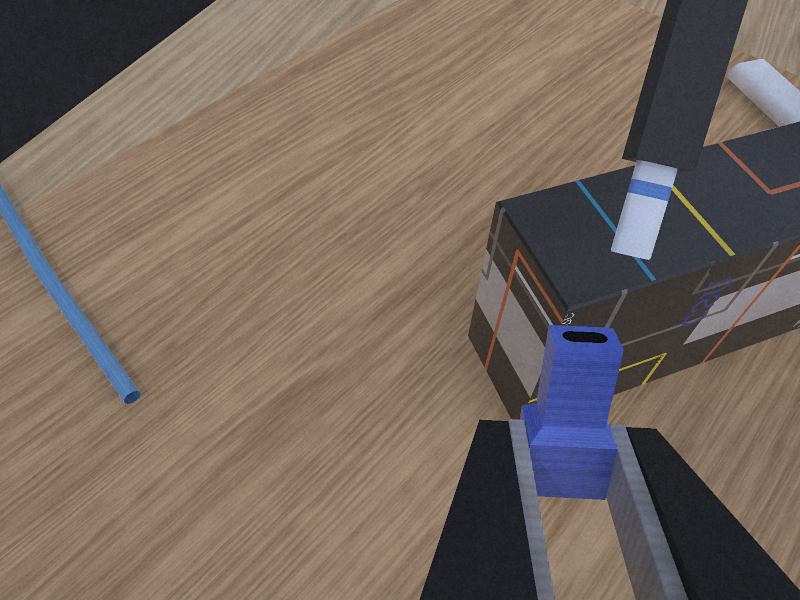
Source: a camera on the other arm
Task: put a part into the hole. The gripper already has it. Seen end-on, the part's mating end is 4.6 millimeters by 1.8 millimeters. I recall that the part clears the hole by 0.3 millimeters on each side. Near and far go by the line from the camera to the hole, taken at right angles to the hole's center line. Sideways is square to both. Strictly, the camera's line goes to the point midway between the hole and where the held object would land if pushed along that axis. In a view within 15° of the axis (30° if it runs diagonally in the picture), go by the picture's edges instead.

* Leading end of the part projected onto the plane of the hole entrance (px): [615, 324]
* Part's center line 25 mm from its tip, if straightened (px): [681, 20]
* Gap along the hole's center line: 9.2 mm
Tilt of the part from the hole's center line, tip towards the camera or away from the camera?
Towards
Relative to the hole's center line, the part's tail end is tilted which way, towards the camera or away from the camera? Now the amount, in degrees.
Away, 20 deg
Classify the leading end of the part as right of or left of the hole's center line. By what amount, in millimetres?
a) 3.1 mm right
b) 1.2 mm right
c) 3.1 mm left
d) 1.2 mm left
a
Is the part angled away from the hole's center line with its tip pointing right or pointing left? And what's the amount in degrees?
Left, 4 deg
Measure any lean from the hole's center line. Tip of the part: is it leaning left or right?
Left.
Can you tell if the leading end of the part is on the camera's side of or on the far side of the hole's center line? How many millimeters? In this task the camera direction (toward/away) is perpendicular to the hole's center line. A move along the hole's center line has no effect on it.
Far side, 4.7 mm
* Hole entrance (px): [585, 337]
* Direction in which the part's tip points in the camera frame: [-0.22, 0.96, 0.19]
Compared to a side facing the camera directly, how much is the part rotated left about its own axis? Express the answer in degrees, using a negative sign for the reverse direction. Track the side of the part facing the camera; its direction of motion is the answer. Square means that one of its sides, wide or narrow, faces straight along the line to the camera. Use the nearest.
-20
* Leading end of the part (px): [630, 255]
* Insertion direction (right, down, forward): [-0.02, 0.88, 0.47]
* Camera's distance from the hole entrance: 7.7 cm
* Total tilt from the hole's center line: 20 deg
